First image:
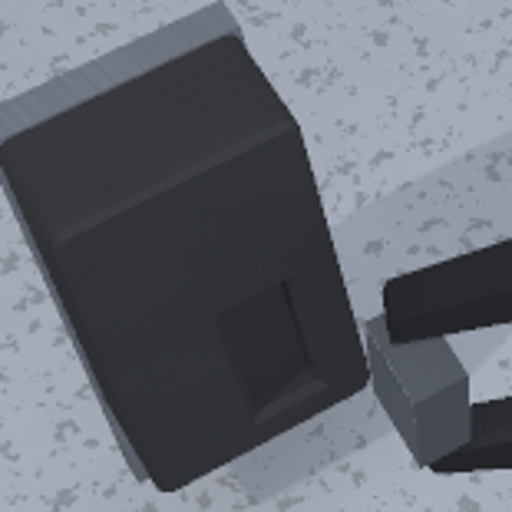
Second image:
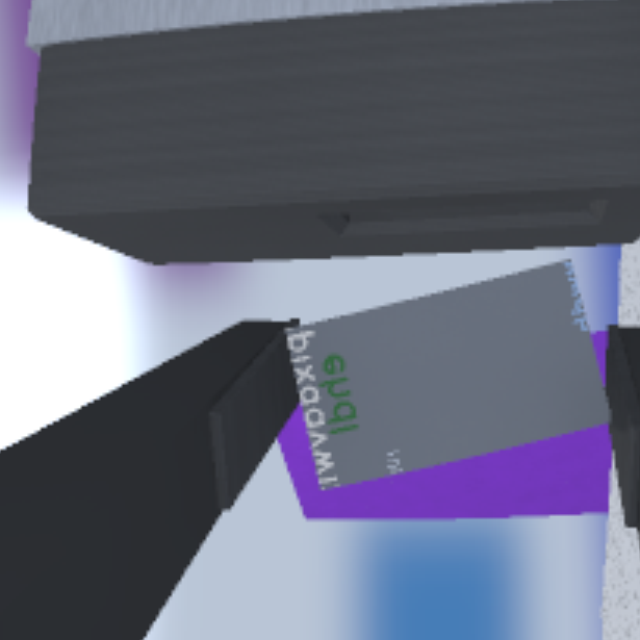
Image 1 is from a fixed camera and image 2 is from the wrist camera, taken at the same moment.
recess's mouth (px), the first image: (273, 352)
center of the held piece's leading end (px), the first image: (394, 344)
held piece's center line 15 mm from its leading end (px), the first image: (427, 397)
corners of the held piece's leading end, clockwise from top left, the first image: (363, 322), (417, 294), (423, 364), (372, 391)
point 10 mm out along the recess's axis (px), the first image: (293, 383)
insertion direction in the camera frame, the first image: [-0.56, -0.65, 0.51]
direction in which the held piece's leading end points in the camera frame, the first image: [-0.55, -0.76, 0.34]
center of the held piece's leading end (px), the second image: (431, 300)
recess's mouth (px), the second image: (465, 219)
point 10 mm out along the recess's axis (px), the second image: (467, 279)
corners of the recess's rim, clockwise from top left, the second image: (330, 216), (594, 203), (589, 222), (349, 234)
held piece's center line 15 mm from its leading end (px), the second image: (456, 405)
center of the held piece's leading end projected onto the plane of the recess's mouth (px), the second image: (428, 190)
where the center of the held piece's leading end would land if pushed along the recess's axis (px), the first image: (361, 295)
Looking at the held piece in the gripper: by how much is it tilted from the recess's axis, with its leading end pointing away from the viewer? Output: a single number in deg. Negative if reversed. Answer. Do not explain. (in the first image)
-11.5
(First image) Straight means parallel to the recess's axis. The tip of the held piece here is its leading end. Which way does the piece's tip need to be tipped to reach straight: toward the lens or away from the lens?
Away from the lens, by 11.5°.
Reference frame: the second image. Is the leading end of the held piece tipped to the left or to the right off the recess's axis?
left
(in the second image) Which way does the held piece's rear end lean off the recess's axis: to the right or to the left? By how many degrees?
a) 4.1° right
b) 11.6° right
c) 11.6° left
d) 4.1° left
b
